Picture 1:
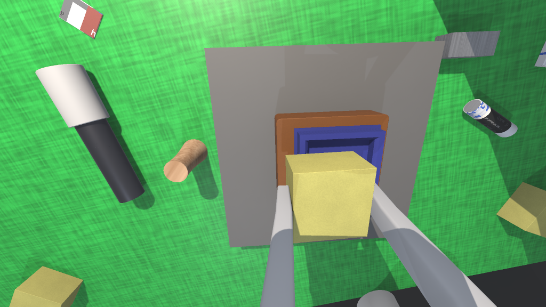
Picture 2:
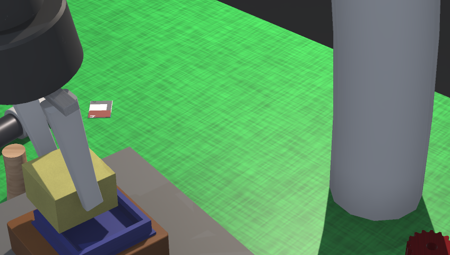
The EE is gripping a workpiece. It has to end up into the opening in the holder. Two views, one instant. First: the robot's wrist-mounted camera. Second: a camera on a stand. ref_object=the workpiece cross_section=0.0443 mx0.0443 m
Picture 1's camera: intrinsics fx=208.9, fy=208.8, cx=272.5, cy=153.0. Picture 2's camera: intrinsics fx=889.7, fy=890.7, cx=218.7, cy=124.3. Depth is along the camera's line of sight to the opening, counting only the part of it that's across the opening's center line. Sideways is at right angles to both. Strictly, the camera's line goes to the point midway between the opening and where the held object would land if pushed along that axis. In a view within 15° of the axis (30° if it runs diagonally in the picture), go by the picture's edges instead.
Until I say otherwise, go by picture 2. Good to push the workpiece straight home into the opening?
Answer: No. Shift the workpiece 12 mm right and 12 mm closer to the camera. Then slide it straight in.
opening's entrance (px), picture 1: (339, 173)
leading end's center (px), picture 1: (318, 183)
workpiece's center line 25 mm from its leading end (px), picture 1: (331, 204)
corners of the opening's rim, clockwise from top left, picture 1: (308, 143), (376, 140), (368, 199), (306, 203)
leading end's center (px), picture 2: (72, 201)
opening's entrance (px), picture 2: (91, 215)
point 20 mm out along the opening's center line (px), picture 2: (88, 192)
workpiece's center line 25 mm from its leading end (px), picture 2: (68, 172)
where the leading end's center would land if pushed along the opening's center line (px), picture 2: (72, 206)
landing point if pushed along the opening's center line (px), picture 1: (316, 180)
